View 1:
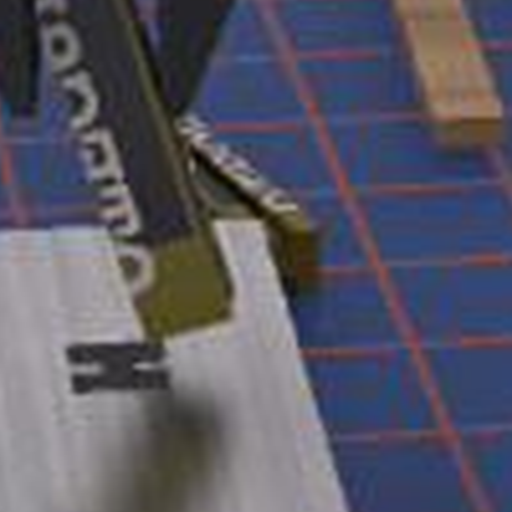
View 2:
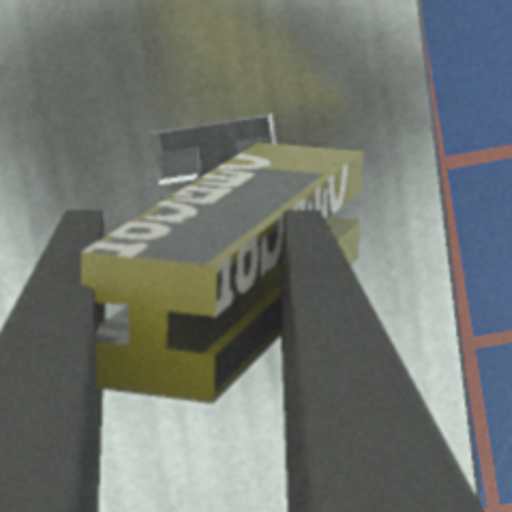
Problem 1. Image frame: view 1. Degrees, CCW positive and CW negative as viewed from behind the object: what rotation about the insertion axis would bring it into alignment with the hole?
9°
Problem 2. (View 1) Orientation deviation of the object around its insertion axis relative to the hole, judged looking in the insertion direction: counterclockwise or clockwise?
clockwise
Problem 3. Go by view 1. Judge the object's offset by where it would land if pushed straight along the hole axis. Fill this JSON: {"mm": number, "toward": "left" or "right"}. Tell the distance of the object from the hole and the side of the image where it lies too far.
{"mm": 6.6, "toward": "right"}
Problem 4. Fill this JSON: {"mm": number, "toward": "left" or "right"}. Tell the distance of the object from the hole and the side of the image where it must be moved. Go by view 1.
{"mm": 6.6, "toward": "left"}
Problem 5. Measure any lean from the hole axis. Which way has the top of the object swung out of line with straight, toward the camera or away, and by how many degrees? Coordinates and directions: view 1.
Away from the camera, 8°
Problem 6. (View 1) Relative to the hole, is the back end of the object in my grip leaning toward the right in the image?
No
